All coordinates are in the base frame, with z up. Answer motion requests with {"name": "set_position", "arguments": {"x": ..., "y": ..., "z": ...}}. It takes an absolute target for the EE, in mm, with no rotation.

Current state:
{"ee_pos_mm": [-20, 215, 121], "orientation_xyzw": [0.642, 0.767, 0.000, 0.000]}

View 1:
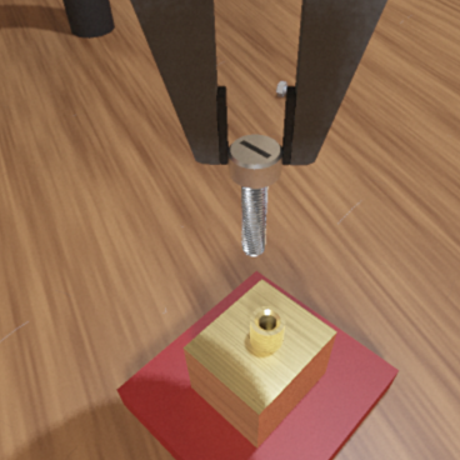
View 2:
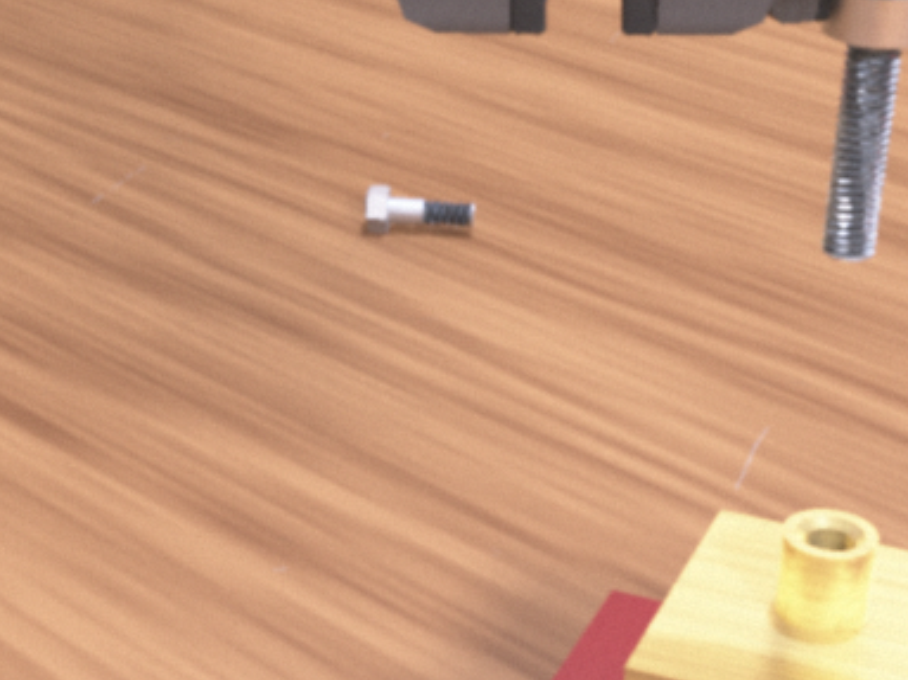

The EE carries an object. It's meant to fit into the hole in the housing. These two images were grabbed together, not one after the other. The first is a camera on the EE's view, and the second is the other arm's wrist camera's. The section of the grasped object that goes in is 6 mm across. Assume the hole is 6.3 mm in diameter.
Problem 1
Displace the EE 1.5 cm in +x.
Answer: {"name": "set_position", "arguments": {"x": -5, "y": 215, "z": 121}}

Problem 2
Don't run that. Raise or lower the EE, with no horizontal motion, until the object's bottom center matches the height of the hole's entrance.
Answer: {"name": "set_position", "arguments": {"x": -20, "y": 215, "z": 82}}
